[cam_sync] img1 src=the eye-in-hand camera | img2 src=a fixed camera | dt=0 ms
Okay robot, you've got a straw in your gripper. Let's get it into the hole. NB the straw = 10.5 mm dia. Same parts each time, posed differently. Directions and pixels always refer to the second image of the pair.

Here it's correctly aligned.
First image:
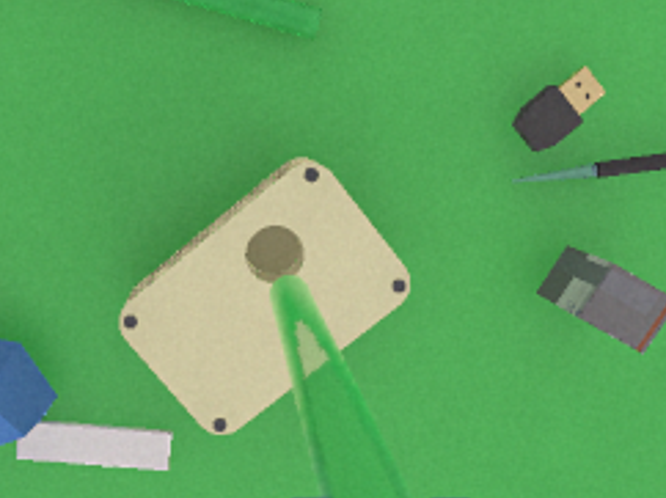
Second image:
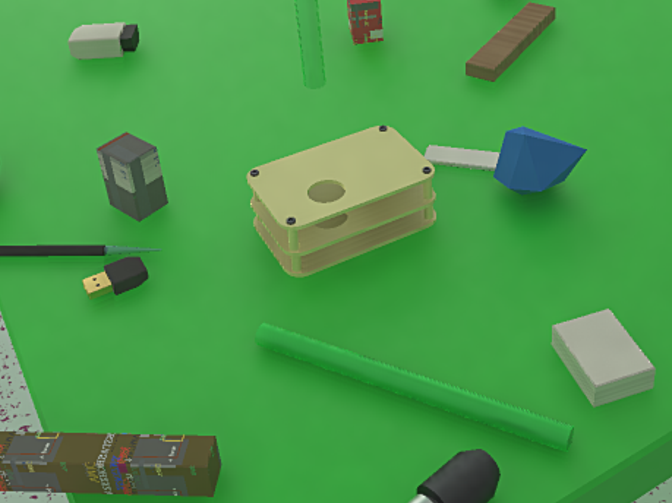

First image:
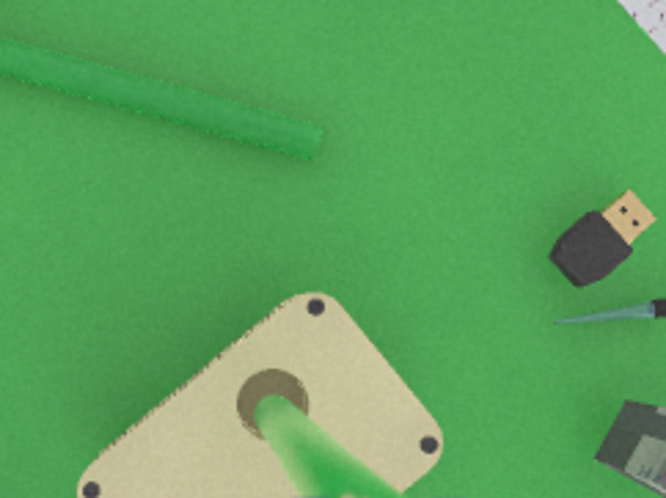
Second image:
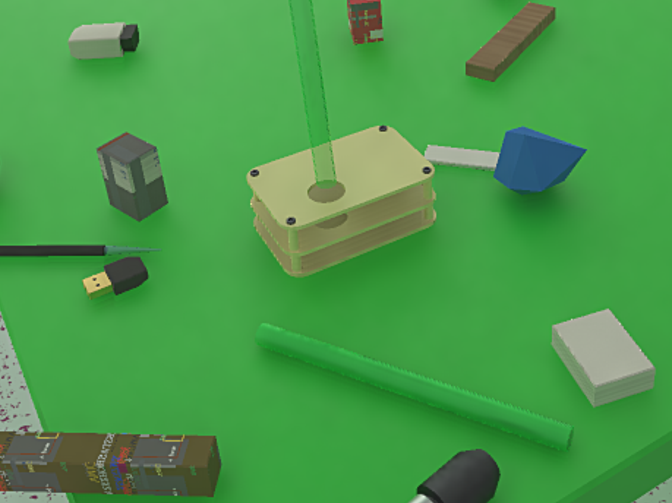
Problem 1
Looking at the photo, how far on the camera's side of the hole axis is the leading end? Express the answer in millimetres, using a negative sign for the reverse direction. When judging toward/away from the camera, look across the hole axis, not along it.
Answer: -2.0

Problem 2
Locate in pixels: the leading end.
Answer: [326, 182]

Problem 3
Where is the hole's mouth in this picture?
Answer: [326, 191]

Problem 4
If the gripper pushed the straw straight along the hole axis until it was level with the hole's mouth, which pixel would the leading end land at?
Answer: [327, 188]

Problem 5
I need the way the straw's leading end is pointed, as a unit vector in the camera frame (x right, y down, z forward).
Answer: [0.09, 0.86, 0.51]

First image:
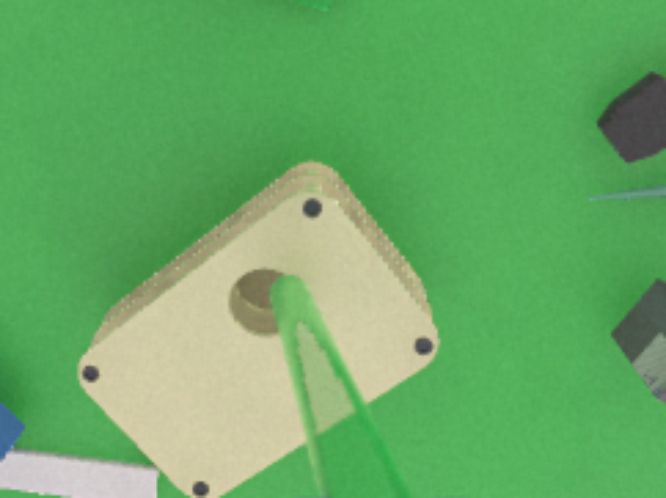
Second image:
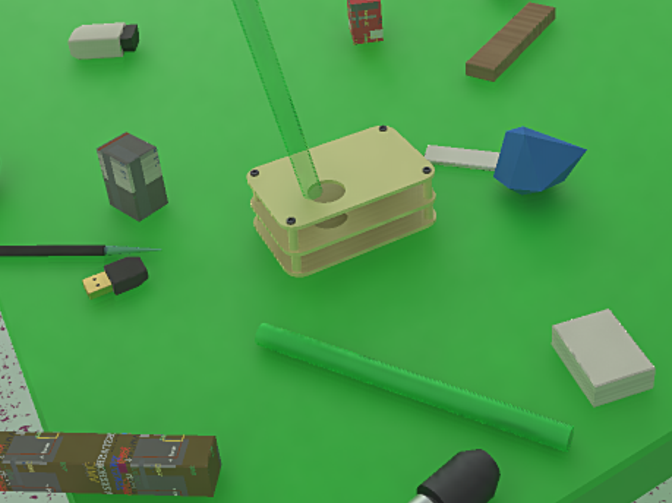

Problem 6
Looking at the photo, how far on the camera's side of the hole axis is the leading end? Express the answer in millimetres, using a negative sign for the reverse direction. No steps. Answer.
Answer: 1.2

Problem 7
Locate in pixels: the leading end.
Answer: [312, 192]

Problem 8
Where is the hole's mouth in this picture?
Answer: [326, 191]

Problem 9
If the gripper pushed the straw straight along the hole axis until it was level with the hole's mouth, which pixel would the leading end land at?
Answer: [312, 194]

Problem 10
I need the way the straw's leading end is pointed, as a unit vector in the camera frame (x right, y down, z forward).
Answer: [0.20, 0.76, 0.63]
